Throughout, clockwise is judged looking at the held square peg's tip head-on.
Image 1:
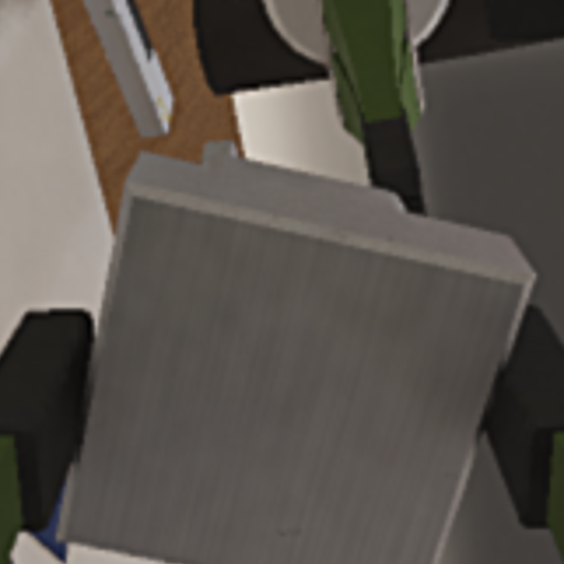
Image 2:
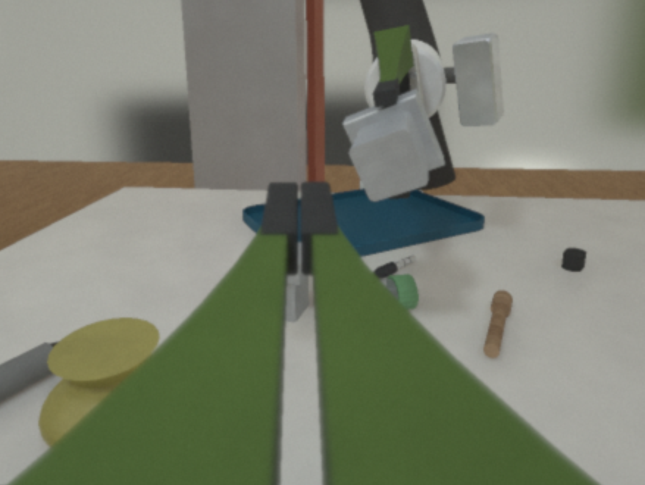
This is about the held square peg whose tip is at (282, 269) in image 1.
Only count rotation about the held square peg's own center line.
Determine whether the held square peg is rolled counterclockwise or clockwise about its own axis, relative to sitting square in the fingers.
Counterclockwise
